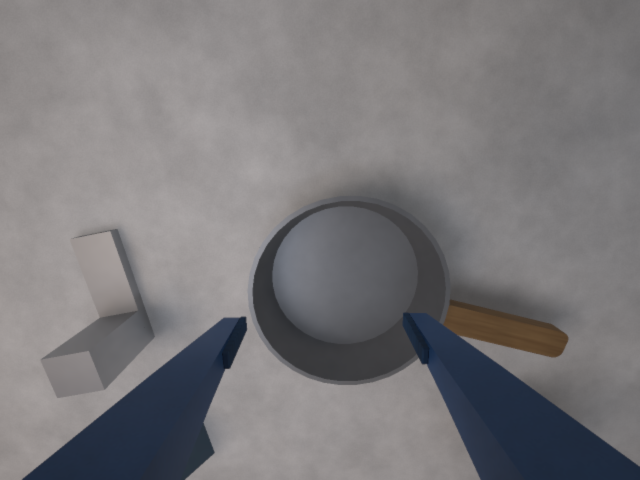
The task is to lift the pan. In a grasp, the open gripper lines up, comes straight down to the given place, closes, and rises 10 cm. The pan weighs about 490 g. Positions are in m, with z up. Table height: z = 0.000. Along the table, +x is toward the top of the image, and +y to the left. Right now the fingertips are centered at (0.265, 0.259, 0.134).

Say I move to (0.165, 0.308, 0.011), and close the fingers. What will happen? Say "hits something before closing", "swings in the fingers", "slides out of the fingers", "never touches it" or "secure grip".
hits something before closing

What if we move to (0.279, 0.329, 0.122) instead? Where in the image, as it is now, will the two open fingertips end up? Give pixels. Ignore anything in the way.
(101, 282) and (247, 278)

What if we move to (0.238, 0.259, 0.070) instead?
(270, 313) and (375, 310)
